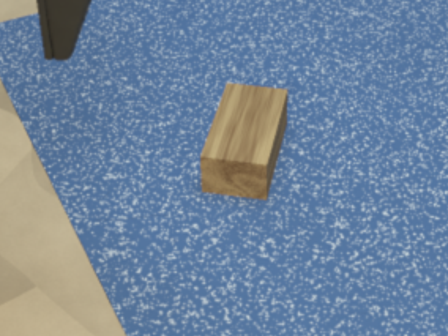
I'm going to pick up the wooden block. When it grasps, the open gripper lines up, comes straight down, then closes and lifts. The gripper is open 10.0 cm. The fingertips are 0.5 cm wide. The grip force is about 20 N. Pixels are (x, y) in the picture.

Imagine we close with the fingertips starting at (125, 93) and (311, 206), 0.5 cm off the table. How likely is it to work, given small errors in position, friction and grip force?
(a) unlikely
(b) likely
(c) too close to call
b
